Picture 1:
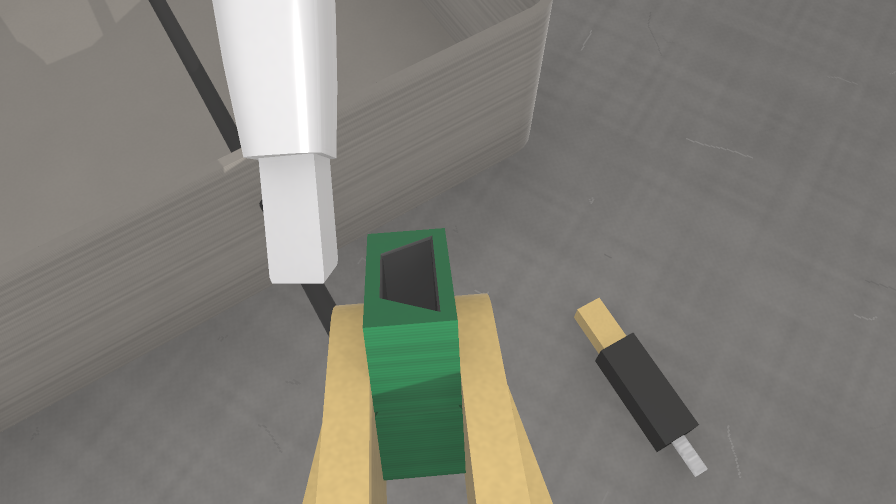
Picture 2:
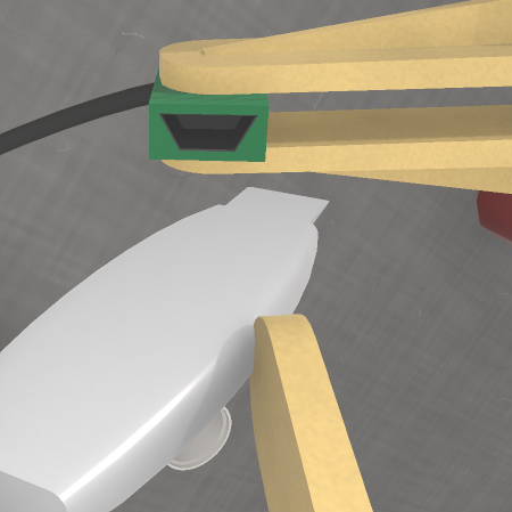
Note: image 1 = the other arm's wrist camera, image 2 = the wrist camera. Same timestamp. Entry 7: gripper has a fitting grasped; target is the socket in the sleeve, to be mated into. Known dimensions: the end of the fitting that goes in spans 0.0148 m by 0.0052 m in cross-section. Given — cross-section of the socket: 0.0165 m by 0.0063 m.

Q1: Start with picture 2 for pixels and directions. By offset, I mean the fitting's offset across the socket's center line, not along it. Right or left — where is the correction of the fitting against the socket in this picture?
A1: Left

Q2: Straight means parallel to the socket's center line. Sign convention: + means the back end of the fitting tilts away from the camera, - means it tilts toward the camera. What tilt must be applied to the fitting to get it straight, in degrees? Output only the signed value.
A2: +3

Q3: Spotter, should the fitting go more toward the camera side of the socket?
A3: Yes

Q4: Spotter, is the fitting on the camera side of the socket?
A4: No

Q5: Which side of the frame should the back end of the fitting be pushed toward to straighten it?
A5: Right

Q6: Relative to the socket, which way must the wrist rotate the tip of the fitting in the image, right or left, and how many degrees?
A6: Left, 25 degrees

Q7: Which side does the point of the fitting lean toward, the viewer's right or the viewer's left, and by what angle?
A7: The viewer's right, 25°
